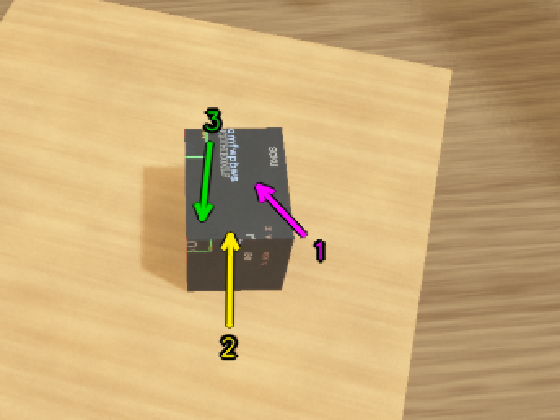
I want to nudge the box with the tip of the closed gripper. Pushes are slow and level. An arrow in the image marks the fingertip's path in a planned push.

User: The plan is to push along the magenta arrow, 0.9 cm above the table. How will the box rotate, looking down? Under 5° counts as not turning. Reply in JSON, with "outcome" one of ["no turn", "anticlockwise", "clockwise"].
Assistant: {"outcome": "anticlockwise"}
